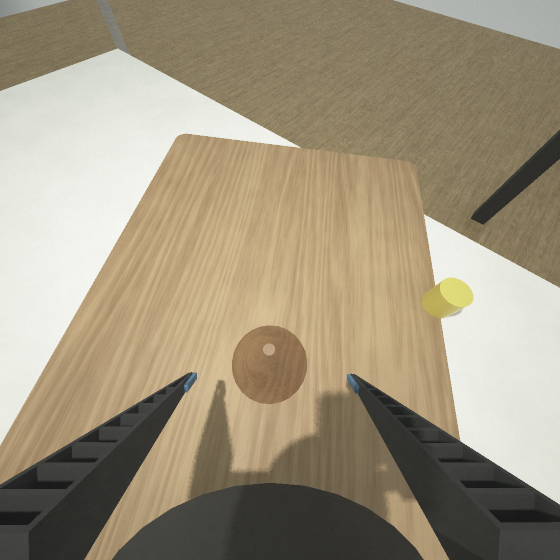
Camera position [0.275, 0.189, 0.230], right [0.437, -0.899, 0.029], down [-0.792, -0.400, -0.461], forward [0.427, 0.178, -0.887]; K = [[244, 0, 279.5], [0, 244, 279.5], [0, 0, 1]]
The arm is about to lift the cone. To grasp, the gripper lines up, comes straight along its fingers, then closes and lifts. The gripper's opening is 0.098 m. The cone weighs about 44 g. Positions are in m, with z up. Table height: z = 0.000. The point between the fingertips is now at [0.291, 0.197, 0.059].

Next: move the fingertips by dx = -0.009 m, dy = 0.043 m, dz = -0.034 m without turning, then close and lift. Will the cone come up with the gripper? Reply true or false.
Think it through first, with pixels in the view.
Open fingertips: [155, 366] and [279, 367]
Their height above the table: 0.025 m
Way in: a finger hits the cone at [280, 370].
Answer: false
